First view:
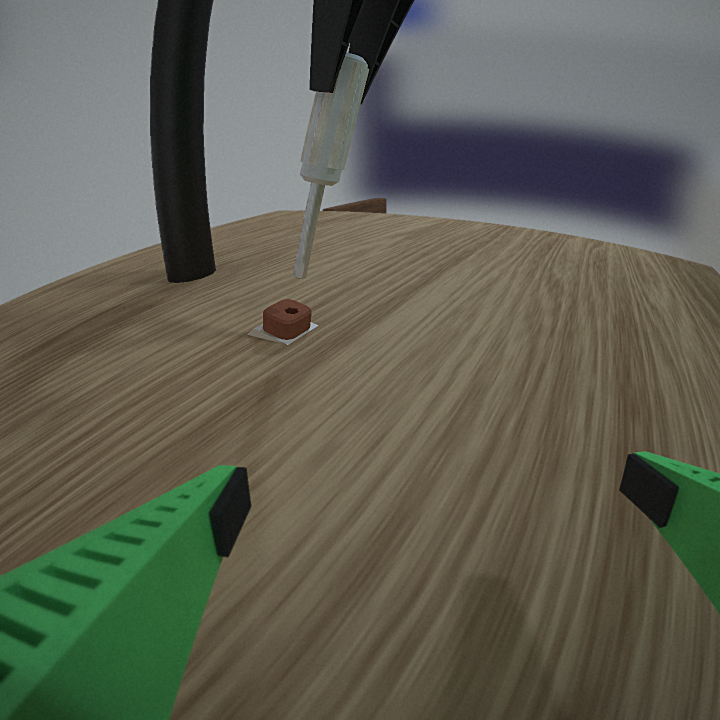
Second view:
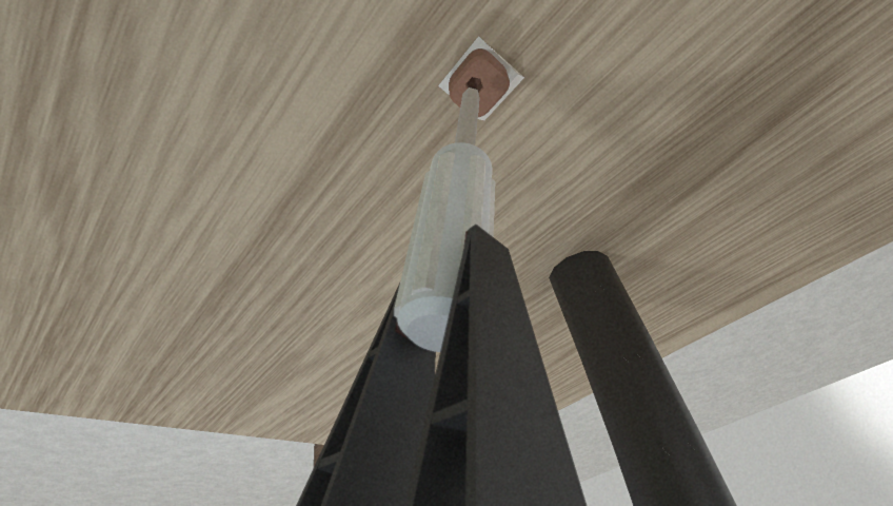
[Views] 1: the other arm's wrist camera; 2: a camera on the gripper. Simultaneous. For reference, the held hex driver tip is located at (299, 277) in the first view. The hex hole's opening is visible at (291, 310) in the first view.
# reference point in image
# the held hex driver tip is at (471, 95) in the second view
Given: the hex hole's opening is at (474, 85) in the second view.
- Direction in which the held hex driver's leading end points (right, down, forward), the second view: [0.10, -0.72, 0.69]

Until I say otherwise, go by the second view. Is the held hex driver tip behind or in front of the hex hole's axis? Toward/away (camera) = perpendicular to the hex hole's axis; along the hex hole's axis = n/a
In front
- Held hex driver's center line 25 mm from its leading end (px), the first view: (307, 236)
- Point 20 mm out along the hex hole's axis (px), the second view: (476, 100)
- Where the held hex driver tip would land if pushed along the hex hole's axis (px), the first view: (296, 314)

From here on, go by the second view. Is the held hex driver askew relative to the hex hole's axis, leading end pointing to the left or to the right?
Right
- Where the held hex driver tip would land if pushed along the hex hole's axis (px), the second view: (469, 76)

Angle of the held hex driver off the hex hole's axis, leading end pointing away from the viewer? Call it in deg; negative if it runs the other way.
-3.9

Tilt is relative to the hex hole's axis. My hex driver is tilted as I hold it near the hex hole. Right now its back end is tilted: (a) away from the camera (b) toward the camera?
a
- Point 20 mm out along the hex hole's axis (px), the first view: (293, 281)
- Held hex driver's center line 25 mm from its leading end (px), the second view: (467, 122)
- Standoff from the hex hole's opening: 25.3 mm
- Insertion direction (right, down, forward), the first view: [-0.15, 0.81, 0.56]
